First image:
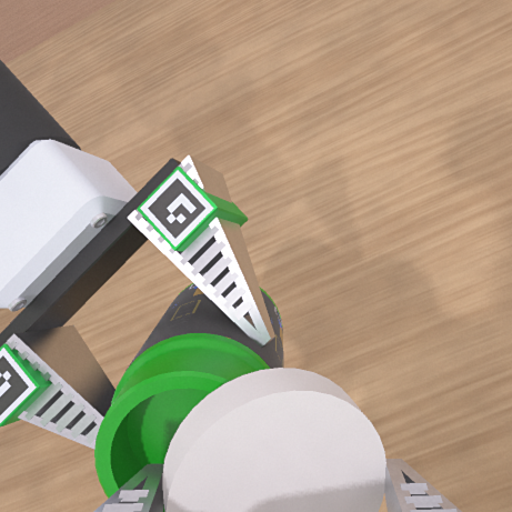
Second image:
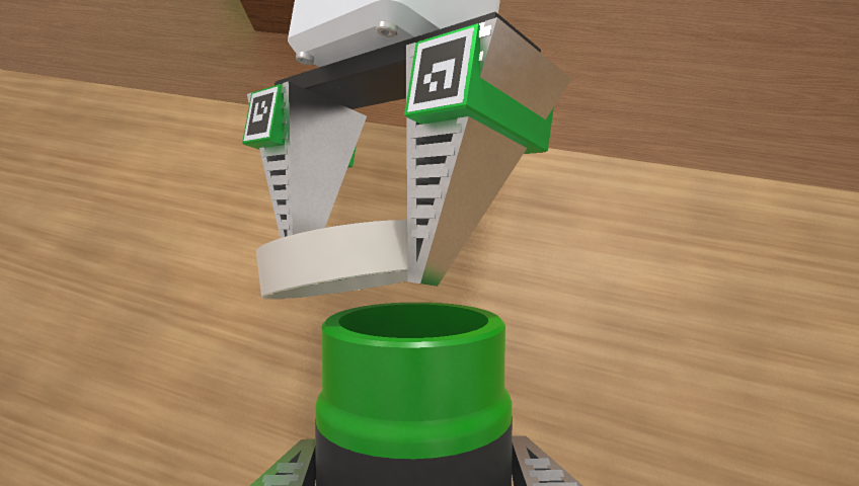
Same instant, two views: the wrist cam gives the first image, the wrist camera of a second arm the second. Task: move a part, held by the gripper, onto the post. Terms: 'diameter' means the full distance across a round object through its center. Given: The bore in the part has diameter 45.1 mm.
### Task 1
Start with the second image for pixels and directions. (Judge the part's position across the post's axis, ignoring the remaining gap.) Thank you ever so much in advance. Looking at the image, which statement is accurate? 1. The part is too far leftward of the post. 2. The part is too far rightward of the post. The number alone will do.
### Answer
1
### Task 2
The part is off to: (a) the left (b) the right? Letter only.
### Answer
a
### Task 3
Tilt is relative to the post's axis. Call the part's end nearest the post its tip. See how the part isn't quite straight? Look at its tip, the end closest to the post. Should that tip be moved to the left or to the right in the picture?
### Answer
Left
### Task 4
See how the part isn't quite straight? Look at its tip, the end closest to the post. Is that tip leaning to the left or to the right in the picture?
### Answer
Right
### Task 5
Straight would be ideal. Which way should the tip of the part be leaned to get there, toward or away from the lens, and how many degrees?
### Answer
Away from the lens, 13°
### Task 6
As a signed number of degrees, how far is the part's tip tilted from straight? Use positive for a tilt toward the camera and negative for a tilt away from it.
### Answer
+13°
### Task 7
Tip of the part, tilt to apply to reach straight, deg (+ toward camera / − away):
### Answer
-13°
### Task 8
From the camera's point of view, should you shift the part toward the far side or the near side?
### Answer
The near side
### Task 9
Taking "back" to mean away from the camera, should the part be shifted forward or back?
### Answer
forward
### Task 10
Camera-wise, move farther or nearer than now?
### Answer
Nearer
